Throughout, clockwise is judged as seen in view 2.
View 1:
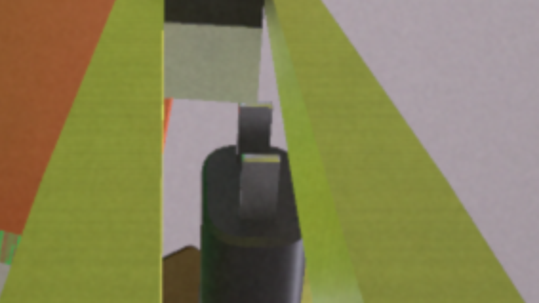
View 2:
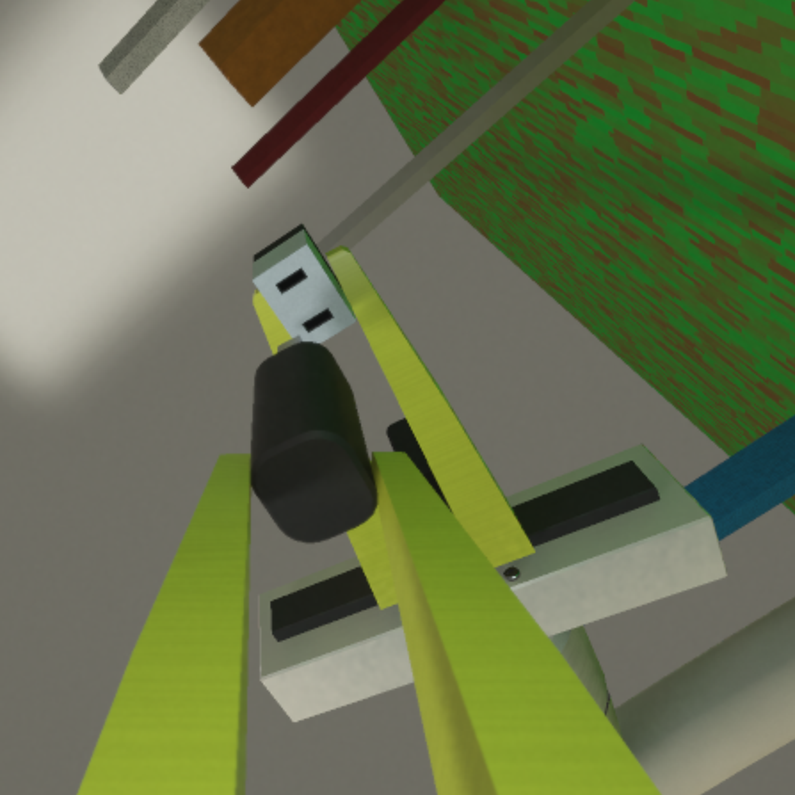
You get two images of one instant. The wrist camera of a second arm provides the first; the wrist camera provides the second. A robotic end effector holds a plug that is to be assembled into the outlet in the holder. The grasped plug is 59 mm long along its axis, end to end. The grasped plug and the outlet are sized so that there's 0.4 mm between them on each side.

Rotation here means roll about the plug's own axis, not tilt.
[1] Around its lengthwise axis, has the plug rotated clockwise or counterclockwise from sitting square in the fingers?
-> Counterclockwise
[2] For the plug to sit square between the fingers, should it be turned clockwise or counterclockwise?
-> Clockwise
